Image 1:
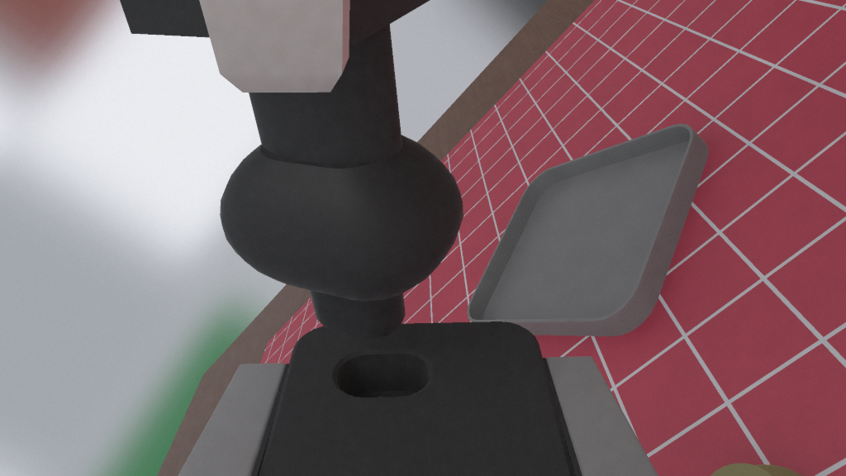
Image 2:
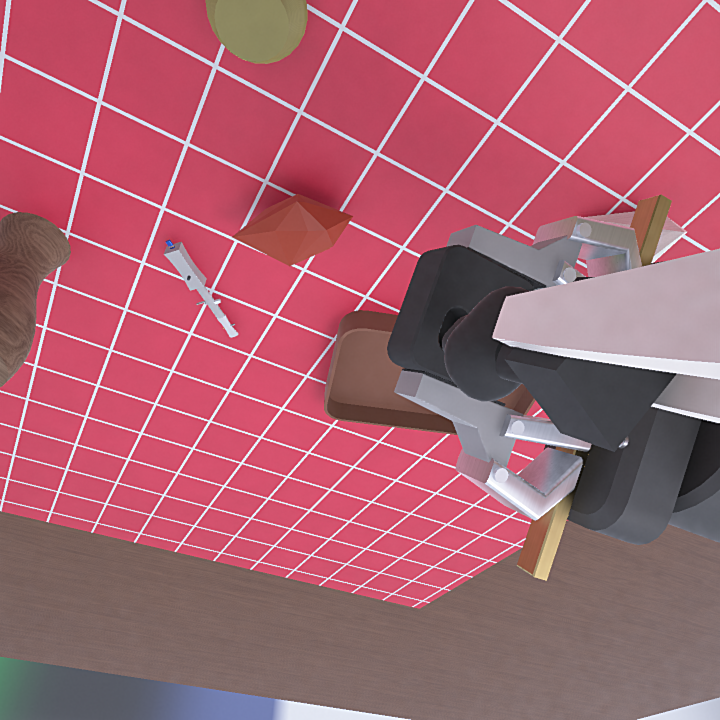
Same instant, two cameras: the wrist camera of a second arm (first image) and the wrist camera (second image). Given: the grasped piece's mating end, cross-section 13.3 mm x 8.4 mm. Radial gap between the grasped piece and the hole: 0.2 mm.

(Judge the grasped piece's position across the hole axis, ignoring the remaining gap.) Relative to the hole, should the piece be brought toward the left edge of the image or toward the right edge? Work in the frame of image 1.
It should be brought toward the right edge.

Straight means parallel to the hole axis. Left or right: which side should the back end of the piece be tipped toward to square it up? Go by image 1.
Right

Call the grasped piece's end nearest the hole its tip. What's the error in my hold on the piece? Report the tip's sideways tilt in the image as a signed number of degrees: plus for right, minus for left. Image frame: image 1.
4°

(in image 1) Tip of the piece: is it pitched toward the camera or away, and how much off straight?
Away, 2°

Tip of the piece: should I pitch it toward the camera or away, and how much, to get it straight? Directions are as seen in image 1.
Toward, 2°

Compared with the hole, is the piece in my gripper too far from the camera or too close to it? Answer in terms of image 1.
It's too far from the camera.

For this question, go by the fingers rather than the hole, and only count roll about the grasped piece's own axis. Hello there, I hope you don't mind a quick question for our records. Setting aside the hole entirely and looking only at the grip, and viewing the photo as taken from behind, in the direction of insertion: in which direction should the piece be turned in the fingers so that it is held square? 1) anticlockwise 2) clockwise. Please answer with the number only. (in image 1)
1

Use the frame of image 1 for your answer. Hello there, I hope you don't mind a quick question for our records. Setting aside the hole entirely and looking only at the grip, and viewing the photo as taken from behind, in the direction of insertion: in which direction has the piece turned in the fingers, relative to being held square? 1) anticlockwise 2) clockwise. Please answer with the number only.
2

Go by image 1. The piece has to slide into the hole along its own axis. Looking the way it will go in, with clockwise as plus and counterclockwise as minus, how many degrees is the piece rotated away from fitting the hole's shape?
+24°

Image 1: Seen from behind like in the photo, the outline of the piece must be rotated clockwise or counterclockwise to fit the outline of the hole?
counterclockwise
